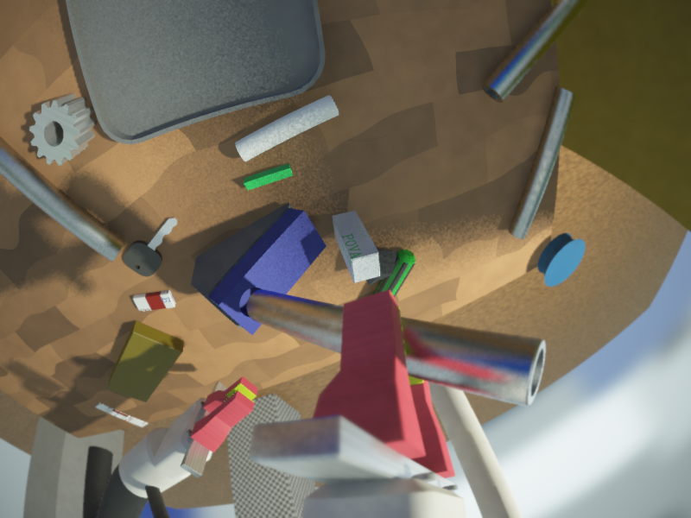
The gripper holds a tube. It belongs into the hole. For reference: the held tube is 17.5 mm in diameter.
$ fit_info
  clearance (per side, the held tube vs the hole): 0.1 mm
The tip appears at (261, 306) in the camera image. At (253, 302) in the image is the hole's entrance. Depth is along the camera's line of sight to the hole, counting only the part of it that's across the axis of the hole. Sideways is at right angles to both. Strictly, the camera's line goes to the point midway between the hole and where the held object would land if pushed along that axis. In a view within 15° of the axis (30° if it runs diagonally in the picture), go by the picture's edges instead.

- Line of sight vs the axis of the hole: 37 degrees
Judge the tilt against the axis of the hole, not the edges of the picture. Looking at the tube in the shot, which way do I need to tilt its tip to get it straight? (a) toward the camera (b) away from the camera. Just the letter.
a
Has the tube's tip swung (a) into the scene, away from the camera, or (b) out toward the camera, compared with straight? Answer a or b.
a
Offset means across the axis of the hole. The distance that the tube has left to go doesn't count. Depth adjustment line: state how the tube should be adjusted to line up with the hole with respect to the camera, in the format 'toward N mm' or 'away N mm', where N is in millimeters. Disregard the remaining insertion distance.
away 3.0 mm
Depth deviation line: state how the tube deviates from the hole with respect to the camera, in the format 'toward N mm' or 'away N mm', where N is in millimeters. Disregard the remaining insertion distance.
toward 3.0 mm
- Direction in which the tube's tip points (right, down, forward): [-0.69, -0.03, 0.72]
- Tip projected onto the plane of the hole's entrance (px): (250, 298)
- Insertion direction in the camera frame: [-0.72, -0.22, 0.66]
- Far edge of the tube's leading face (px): (273, 313)
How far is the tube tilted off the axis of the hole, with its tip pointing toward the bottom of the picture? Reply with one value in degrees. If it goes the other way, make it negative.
8
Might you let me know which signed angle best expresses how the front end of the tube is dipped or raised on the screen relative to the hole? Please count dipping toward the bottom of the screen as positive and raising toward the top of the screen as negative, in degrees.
+8°
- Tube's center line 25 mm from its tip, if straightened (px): (289, 323)
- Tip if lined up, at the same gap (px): (264, 309)
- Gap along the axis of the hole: 11.8 mm
